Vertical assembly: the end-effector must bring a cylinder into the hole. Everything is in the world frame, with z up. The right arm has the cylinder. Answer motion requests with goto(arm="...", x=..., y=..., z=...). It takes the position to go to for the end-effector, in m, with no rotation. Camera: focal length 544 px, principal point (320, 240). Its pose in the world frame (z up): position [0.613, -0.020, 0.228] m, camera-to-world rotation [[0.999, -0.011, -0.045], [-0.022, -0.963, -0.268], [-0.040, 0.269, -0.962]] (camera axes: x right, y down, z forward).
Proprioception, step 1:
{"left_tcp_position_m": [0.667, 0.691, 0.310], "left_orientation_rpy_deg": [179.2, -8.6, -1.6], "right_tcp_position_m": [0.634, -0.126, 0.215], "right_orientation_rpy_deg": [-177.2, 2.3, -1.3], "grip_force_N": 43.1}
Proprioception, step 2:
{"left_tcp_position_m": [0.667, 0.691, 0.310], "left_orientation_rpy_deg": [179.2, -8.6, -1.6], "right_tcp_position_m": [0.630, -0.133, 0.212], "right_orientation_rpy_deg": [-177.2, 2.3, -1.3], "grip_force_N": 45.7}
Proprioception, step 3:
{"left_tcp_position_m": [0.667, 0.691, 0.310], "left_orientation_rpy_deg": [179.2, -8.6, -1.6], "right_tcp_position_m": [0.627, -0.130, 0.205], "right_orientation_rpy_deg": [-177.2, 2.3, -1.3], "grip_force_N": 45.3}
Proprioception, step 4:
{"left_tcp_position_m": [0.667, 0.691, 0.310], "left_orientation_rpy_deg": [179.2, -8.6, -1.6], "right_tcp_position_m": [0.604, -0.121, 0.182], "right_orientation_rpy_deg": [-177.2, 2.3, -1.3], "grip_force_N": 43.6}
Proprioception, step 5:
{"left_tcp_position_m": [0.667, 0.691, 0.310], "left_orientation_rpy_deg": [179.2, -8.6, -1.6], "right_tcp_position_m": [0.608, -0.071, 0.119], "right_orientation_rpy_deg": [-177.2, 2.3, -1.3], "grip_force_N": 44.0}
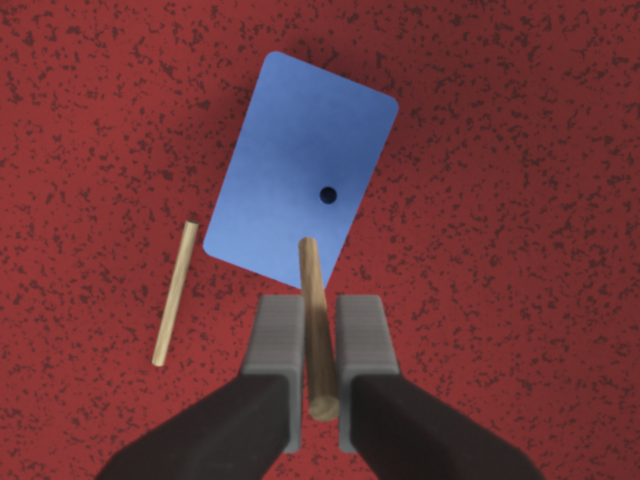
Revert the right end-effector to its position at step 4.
goto(arm="right", x=0.604, y=-0.121, z=0.182)
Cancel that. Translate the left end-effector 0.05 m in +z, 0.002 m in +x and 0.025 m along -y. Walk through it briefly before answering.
Now at [0.667, 0.691, 0.310]
Move by [0.002, -0.025, 0.050]
x: 0.667 + 0.002 = 0.669
y: 0.691 - 0.025 = 0.666
z: 0.310 + 0.050 = 0.360
Final answer: goto(arm="left", x=0.669, y=0.666, z=0.360)
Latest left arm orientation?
[179.2, -8.6, -1.6]
